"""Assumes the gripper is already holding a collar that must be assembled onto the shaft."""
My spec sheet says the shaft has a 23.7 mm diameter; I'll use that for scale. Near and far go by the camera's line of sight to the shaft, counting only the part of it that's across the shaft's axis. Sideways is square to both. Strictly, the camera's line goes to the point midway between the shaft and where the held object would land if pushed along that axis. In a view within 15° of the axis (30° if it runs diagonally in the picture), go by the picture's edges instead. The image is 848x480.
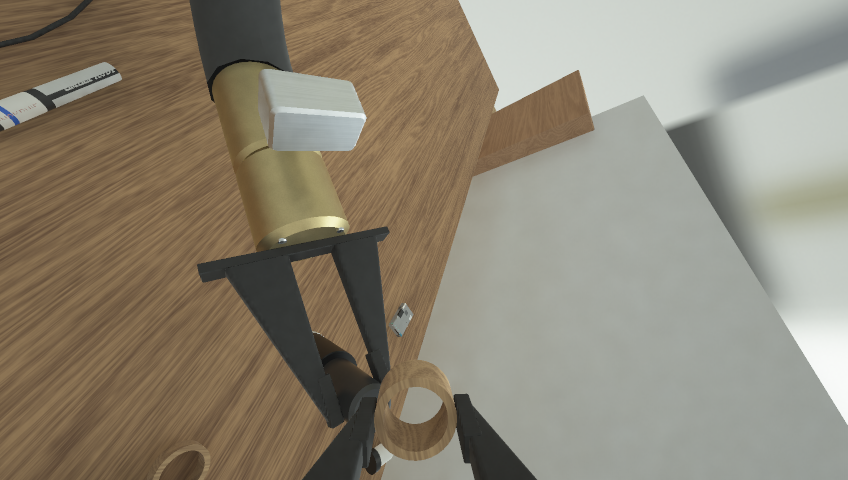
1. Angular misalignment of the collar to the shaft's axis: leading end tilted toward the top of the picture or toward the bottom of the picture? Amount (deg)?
28° up

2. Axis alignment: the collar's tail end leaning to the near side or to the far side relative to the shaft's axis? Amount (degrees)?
21° to the near side
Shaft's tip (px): (372, 410)
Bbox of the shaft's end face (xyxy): [354, 389, 389, 432]
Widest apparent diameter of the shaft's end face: 46 px
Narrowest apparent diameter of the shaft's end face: 32 px
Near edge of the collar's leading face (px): (391, 368)
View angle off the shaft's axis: 36°
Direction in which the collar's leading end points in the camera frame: [-0.03, 0.00, 1.00]
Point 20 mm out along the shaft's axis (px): (392, 428)
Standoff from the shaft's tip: 26.2 mm
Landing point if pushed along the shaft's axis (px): (387, 377)
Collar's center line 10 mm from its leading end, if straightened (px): (428, 404)
